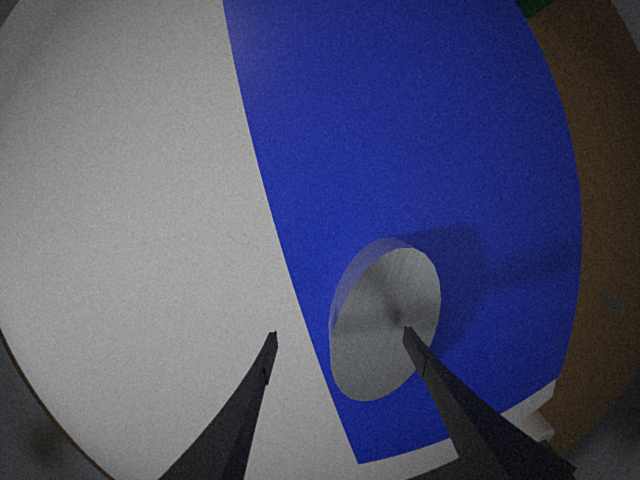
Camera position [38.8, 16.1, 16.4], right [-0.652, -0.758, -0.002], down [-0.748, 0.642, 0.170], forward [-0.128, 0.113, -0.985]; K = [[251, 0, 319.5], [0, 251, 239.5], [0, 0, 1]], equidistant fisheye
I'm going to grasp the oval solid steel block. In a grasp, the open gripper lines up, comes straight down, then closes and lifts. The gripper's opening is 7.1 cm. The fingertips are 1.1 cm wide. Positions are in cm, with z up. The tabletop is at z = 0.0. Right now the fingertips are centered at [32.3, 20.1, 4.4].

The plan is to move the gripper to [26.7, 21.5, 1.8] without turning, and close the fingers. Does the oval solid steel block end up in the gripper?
No.

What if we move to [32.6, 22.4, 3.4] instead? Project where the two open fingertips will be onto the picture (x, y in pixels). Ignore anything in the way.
[251, 345] and [366, 344]

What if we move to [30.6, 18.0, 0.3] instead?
[324, 307] and [421, 302]

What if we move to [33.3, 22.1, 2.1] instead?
[251, 324] and [359, 324]
